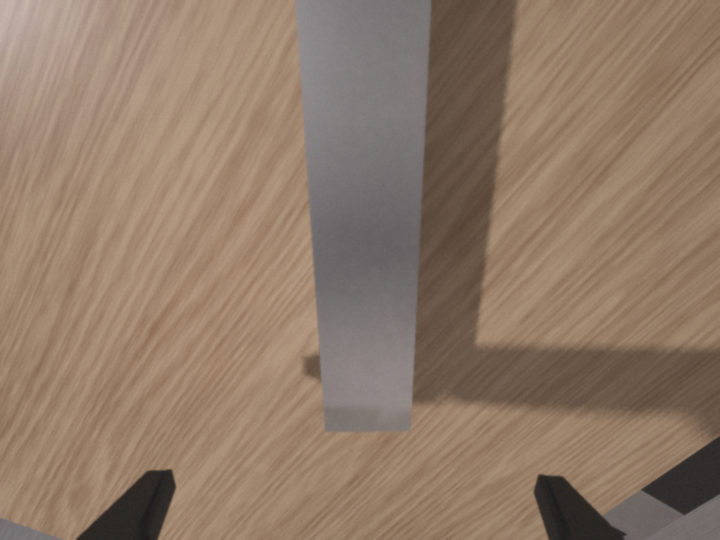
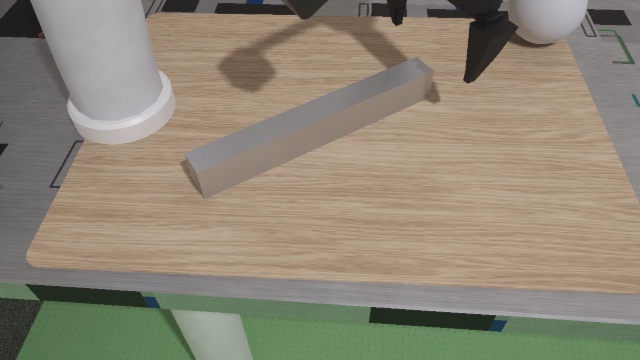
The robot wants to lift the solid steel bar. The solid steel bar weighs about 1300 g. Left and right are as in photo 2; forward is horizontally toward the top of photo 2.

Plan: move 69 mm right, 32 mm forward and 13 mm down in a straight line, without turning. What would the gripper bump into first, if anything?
Nothing
